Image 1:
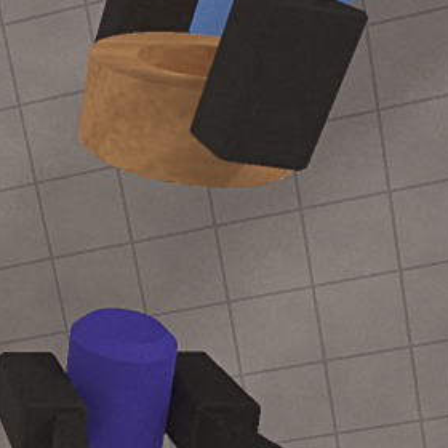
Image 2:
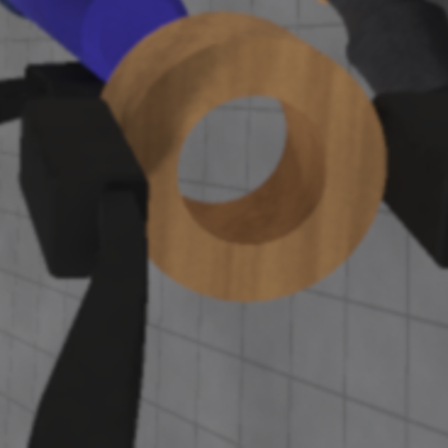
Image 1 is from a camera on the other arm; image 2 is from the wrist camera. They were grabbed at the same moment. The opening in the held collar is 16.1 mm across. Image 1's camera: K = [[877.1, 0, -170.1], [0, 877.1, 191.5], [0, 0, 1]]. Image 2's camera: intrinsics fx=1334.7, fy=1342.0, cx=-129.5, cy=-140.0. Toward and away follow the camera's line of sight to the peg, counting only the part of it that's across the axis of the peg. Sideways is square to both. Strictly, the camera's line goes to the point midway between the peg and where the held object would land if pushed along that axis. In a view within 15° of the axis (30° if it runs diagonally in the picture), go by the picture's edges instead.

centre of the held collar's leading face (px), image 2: (216, 134)
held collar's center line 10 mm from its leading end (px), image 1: (196, 77)
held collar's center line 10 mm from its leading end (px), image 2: (245, 163)
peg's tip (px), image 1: (124, 325)
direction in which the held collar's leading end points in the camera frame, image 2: [-0.05, -0.11, 0.99]
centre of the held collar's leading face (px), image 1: (183, 145)
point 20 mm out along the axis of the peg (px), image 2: (199, 75)
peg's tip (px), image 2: (141, 36)
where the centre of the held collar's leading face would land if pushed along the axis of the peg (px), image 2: (130, 69)
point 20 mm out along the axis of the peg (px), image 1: (140, 201)
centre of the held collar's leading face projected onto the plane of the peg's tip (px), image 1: (157, 329)
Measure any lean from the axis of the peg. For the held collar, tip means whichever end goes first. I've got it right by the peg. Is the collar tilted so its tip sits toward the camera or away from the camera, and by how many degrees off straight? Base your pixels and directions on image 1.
Tip away from the camera, 6°
